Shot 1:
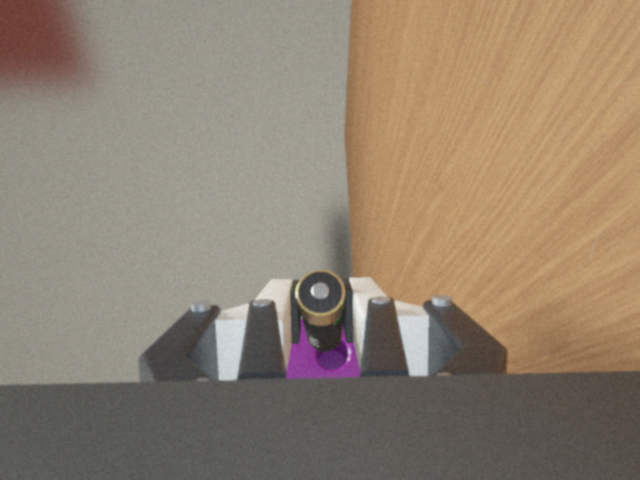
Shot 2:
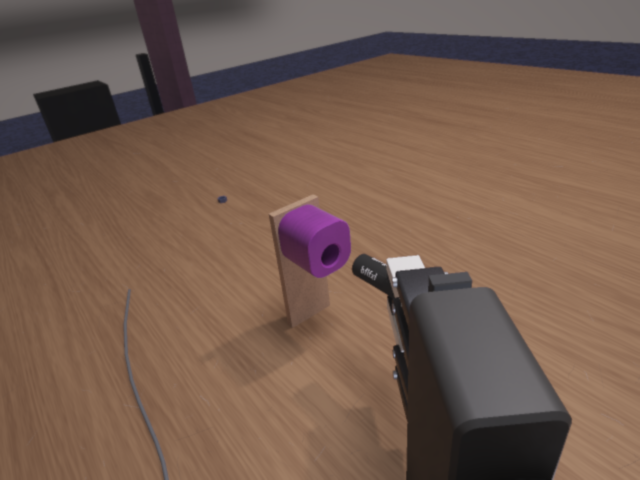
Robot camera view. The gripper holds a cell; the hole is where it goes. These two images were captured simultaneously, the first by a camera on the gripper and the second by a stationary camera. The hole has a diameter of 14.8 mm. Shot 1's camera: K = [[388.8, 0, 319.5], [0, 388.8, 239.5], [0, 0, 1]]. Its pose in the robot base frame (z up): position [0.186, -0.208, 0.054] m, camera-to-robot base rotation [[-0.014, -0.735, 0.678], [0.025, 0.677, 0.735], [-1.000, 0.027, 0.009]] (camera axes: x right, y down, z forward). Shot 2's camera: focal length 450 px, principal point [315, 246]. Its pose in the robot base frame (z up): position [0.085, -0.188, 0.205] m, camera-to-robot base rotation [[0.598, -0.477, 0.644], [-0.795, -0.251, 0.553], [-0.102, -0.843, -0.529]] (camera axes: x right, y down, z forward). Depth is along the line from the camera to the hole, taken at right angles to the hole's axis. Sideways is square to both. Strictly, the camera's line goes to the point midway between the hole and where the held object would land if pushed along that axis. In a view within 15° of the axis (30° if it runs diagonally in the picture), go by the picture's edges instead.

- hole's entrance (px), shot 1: [332, 352]
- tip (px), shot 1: [324, 334]
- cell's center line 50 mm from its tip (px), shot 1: [320, 291]
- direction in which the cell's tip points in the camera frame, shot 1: [0.03, 0.46, 0.89]
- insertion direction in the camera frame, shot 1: [0.02, 0.47, 0.88]
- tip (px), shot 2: [360, 264]
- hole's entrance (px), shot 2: [331, 255]
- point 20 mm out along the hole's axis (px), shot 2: [352, 268]
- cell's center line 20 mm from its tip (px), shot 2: [384, 278]
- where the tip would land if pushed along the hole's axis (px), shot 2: [333, 249]
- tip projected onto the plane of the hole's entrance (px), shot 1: [324, 347]
